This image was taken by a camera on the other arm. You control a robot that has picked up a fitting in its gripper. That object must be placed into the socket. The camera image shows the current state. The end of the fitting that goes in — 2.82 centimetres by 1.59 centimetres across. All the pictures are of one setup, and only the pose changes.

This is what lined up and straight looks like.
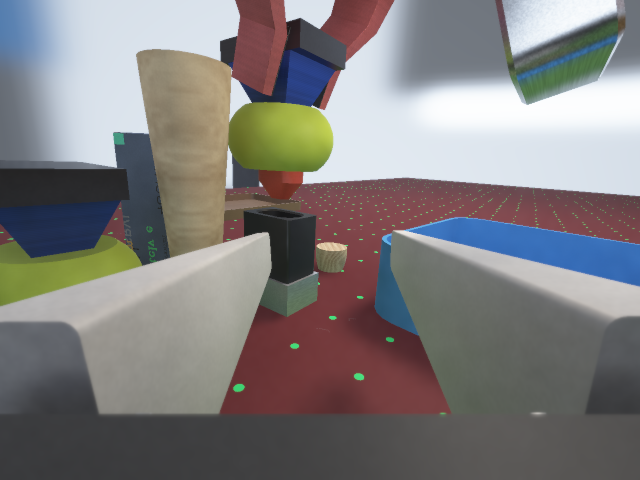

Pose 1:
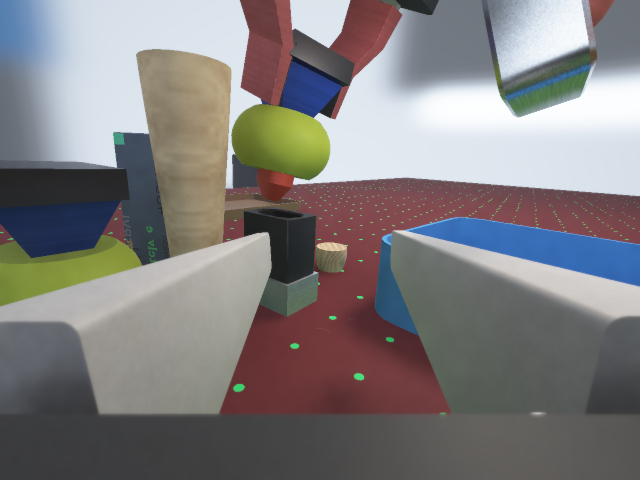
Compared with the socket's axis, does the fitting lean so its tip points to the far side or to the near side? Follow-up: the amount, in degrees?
4.5° to the near side
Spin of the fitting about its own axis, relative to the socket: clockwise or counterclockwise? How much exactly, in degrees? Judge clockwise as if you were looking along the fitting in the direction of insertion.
20.5° clockwise
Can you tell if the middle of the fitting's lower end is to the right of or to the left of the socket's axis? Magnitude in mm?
6 mm left
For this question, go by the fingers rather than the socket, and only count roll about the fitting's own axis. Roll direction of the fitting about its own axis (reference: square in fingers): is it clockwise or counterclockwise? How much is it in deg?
20.9° clockwise
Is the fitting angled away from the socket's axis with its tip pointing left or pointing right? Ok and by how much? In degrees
11.1° left
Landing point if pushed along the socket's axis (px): [270, 211]

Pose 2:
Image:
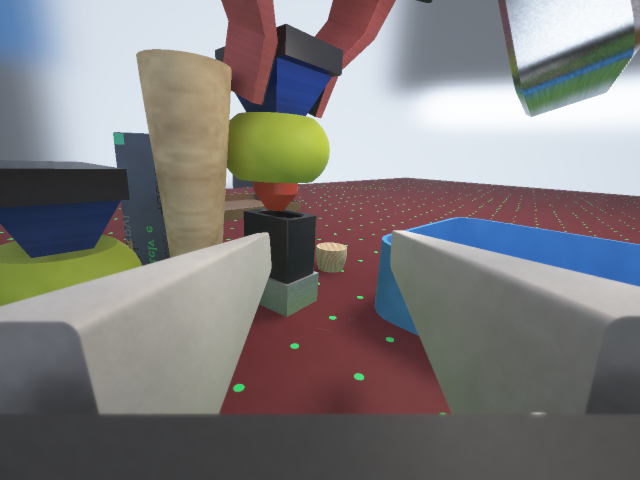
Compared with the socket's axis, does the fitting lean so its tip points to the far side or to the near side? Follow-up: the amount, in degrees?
0.0°
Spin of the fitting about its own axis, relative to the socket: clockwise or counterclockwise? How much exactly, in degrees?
5.9° clockwise
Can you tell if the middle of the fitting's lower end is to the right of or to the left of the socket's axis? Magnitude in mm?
3 mm left
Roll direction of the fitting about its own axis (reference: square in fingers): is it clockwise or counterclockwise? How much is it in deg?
6.0° clockwise
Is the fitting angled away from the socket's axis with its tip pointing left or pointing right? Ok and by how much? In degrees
0.0°
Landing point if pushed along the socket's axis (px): [274, 215]

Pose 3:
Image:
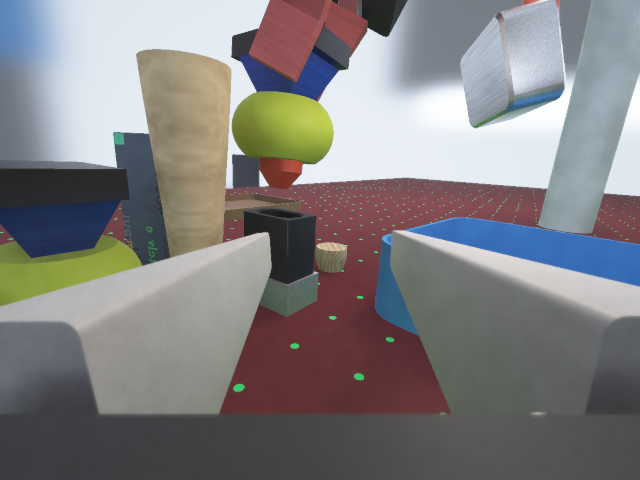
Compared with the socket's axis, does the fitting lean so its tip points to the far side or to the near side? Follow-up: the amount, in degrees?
3.9° to the near side
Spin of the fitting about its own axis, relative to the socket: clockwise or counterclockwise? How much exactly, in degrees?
0.2° clockwise
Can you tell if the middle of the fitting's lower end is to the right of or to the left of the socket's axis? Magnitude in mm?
1 mm left
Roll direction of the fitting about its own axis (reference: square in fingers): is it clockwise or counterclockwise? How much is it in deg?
29.6° clockwise
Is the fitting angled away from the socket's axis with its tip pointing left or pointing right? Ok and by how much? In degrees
4.0° left
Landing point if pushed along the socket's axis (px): [278, 211]

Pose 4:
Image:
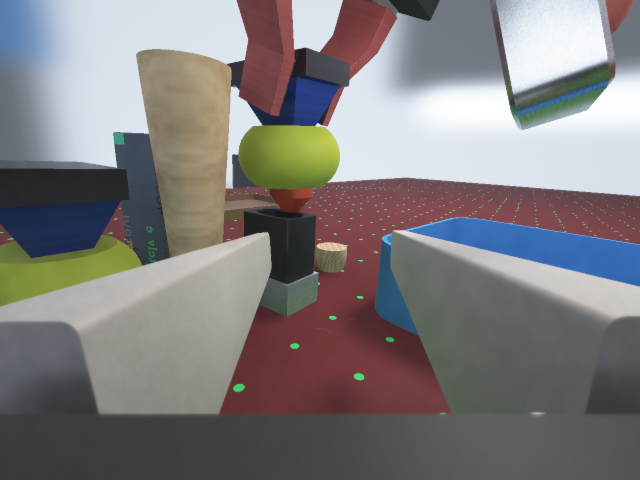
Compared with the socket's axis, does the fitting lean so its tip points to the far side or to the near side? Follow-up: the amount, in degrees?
3.3° to the far side
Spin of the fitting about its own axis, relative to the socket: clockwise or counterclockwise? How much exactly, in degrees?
0.0°
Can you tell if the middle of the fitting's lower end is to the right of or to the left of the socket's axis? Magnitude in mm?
6 mm right
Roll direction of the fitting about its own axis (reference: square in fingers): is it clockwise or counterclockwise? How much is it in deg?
1.9° clockwise
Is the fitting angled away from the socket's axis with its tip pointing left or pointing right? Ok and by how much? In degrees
2.8° right
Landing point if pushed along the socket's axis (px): [290, 211]

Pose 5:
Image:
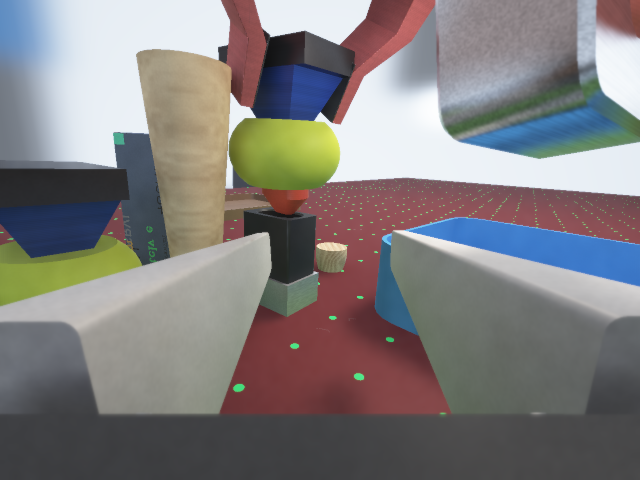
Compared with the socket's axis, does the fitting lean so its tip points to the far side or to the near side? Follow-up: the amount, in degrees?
5.0° to the far side
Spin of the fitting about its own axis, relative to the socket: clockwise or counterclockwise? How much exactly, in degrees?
0.6° clockwise
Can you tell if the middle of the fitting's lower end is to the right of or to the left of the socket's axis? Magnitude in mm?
3 mm right
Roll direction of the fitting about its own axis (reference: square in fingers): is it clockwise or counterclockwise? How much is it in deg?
18.1° counterclockwise
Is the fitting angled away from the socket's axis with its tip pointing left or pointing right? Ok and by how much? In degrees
0.9° right
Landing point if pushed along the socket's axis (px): [284, 215]

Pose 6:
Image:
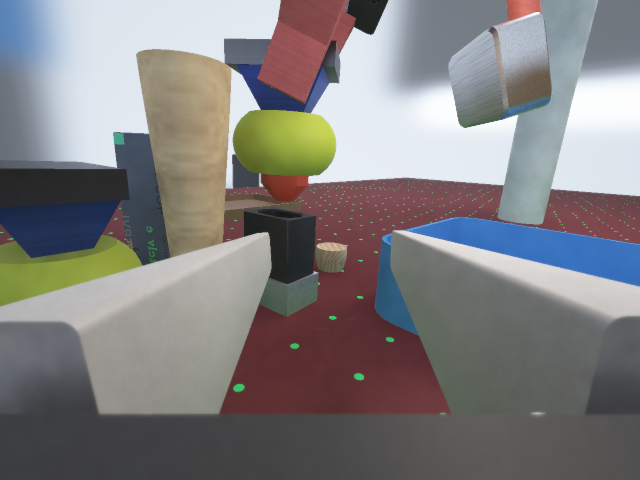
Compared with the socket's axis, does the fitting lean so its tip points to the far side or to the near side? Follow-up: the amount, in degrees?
1.4° to the far side
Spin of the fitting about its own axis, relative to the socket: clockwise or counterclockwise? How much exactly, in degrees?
29.9° counterclockwise
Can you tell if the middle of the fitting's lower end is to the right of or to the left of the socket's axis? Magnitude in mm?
2 mm right
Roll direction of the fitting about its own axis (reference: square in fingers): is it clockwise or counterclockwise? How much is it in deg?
7.2° clockwise
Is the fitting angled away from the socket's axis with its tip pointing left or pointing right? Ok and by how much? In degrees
0.0°
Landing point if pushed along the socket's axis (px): [284, 211]

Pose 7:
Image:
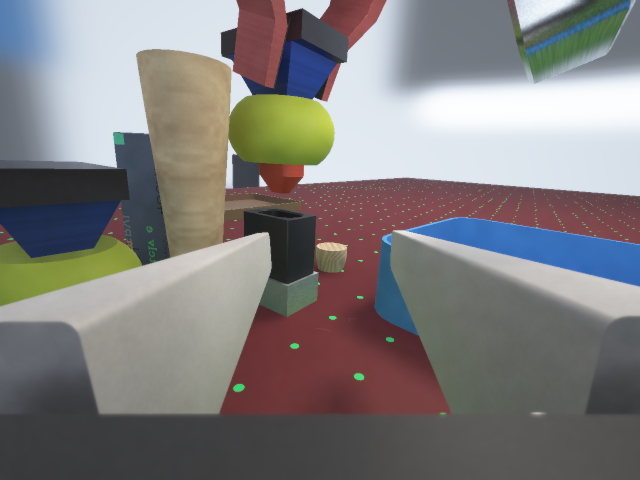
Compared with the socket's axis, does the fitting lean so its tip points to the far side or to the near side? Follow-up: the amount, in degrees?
0.3° to the far side
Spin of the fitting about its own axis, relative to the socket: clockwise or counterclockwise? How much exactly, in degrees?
0.0°
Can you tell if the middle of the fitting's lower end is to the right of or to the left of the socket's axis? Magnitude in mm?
0 mm
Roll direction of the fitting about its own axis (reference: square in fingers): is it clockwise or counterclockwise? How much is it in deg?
0.0°
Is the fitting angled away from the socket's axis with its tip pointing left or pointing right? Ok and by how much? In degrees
0.3° left
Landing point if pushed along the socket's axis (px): [280, 213]
